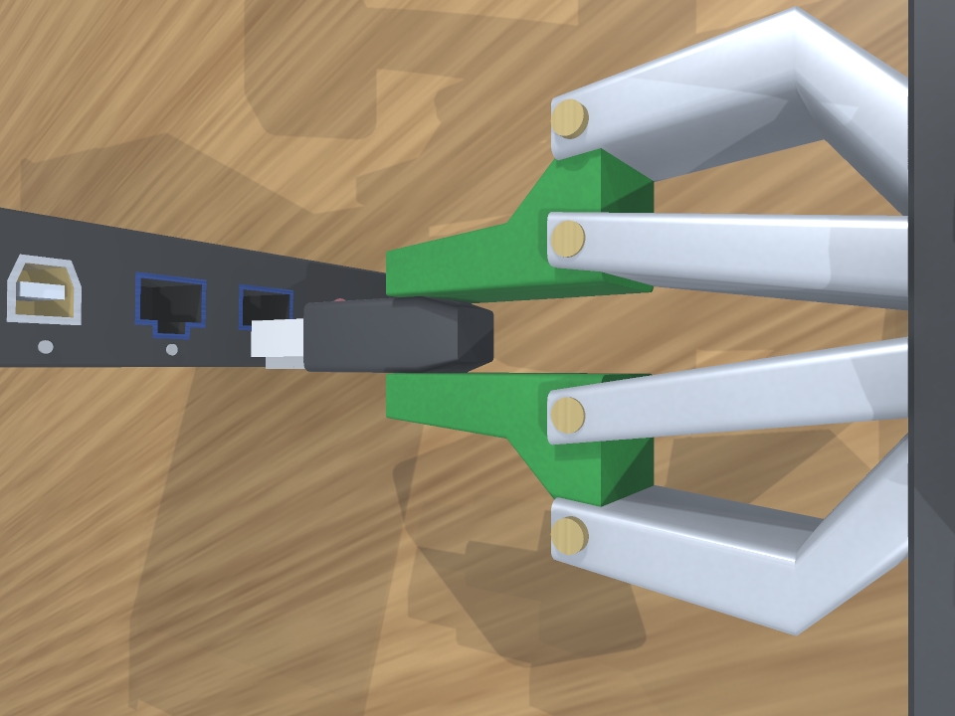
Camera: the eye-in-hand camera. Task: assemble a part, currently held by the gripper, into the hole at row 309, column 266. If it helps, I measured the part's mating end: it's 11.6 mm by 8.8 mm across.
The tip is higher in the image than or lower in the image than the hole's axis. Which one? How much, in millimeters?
lower, 6 mm

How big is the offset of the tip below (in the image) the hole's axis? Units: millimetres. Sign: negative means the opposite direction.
6

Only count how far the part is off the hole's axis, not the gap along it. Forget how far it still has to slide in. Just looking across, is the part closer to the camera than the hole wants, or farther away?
closer

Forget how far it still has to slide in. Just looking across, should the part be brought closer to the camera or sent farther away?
farther away

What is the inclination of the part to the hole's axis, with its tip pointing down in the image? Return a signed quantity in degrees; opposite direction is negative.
1

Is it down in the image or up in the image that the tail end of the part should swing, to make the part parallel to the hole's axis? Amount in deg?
down, 1 deg

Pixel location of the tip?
(274, 339)

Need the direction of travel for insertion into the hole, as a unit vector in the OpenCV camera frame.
[-0.84, -0.03, 0.54]

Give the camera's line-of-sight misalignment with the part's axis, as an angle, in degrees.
42 deg

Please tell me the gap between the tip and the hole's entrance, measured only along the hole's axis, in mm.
7 mm

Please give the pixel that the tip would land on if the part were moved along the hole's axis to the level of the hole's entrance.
(248, 339)
